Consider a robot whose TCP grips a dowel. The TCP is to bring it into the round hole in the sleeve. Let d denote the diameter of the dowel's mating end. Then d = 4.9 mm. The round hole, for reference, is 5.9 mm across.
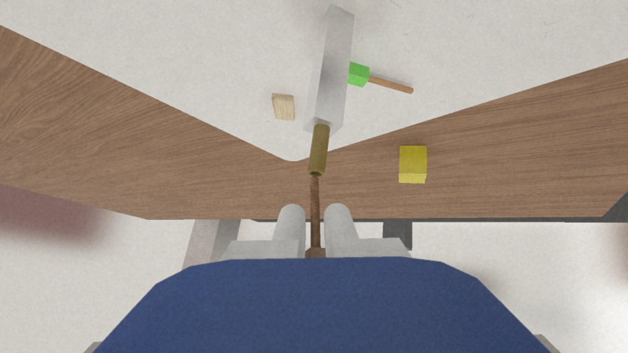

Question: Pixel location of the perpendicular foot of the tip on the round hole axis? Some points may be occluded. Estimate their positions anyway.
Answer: [315, 174]

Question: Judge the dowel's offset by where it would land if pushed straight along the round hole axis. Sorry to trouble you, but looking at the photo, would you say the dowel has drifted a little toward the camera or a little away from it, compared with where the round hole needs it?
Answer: away

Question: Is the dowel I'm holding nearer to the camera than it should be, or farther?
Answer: It's farther than it should be.

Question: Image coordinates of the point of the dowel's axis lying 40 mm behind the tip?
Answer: [315, 249]

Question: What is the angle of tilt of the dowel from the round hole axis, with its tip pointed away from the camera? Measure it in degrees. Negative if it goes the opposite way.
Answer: +11

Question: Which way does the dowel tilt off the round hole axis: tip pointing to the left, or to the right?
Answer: Left

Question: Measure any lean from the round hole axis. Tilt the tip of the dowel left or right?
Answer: Right

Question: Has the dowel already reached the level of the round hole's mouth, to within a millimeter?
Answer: Yes

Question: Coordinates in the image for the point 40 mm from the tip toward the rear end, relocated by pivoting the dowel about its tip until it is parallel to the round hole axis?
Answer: [304, 252]

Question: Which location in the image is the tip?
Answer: [314, 177]

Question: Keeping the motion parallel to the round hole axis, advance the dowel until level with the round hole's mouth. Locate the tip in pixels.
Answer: [314, 176]

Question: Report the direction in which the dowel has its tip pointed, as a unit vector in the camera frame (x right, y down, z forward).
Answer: [-0.01, -0.86, 0.50]
